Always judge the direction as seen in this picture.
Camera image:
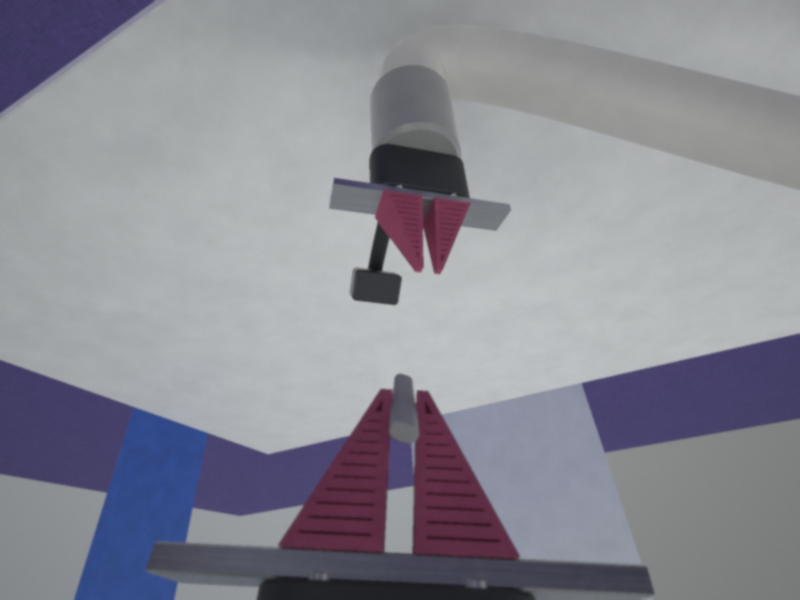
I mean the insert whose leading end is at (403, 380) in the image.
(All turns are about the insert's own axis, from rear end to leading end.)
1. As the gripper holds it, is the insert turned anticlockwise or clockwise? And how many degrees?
clockwise, 16°
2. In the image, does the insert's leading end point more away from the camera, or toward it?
away
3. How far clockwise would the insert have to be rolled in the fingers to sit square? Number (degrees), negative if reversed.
-16
